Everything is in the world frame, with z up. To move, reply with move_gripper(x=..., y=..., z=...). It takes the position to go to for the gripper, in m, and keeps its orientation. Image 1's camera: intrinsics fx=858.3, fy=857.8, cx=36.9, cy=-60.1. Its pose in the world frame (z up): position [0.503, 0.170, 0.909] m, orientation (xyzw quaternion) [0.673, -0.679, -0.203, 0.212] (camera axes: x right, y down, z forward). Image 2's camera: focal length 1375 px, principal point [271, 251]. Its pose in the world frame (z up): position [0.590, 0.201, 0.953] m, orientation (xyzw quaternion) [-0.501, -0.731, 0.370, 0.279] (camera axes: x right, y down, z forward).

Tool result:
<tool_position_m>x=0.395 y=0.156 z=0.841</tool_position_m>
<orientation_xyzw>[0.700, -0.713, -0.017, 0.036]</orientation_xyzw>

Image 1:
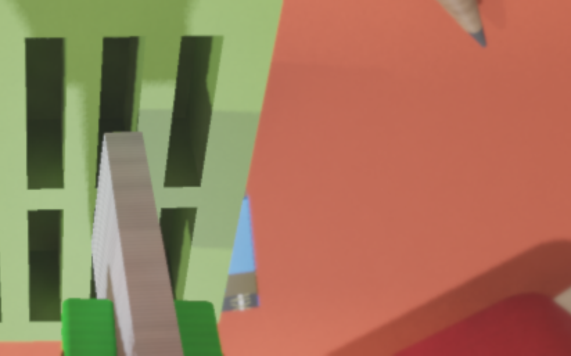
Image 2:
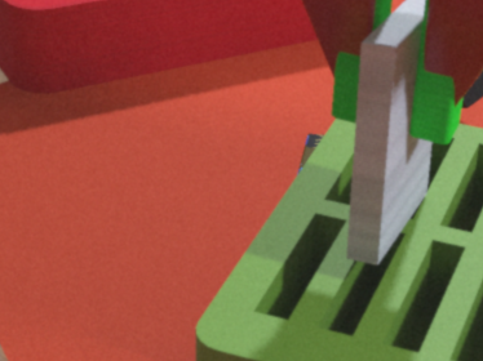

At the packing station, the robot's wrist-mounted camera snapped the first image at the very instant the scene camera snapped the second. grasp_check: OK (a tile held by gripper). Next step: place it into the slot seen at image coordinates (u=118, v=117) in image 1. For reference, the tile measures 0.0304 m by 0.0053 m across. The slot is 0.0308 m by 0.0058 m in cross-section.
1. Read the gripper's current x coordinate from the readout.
0.395
